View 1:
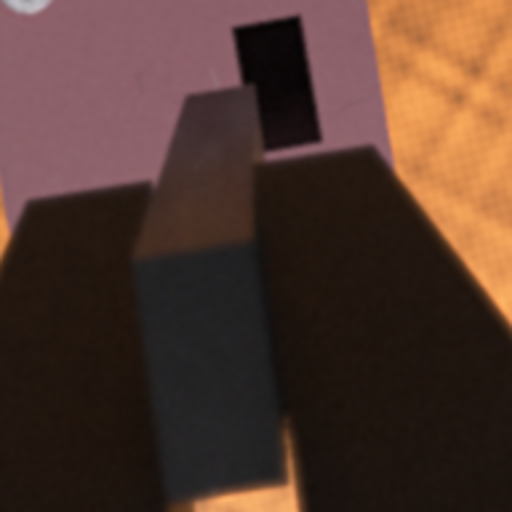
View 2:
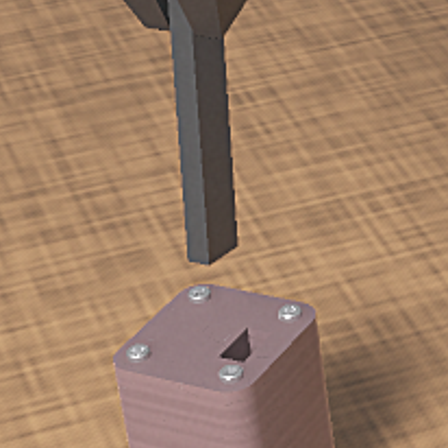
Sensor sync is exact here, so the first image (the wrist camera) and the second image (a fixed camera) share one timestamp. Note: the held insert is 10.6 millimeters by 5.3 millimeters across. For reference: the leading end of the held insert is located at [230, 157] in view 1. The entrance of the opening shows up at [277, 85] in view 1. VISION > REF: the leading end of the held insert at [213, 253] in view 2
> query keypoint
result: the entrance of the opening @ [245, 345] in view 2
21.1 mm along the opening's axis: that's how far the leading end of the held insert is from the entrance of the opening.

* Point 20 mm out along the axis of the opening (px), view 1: [287, 143]
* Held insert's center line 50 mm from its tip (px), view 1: [220, 269]
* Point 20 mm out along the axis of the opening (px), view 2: [232, 262]
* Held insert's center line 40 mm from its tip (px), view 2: [199, 68]
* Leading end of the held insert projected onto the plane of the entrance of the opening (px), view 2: [227, 341]
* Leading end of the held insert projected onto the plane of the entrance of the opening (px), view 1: [225, 94]
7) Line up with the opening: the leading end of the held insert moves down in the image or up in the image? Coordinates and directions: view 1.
Up
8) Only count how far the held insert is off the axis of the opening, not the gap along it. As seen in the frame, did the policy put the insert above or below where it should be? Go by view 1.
Below
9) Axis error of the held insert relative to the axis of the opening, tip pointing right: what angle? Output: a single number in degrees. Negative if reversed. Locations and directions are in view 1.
+1.7
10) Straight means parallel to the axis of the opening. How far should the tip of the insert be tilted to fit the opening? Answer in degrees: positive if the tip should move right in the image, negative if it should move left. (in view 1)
-1.7°
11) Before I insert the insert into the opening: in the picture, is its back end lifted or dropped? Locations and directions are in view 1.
Lifted
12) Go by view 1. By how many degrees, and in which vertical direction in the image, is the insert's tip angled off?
7.9° down
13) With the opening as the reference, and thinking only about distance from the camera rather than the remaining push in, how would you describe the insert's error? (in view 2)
Further from the camera than the target
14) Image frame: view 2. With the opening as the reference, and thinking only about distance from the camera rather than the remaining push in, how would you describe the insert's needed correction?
Closer to the camera
